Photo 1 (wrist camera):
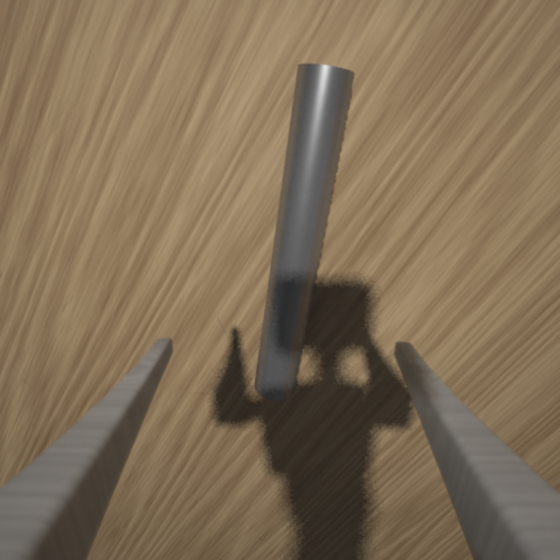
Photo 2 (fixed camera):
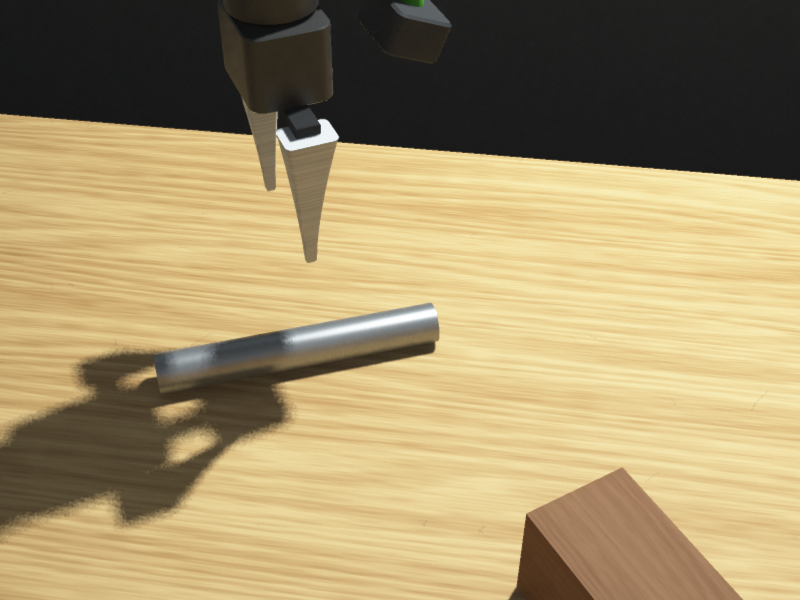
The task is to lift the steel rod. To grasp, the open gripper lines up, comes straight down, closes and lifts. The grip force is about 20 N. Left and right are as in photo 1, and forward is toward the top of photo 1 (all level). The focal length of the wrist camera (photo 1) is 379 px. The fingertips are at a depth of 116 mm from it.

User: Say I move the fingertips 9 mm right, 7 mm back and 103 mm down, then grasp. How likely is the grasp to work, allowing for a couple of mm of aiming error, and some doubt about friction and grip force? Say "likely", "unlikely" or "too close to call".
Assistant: likely
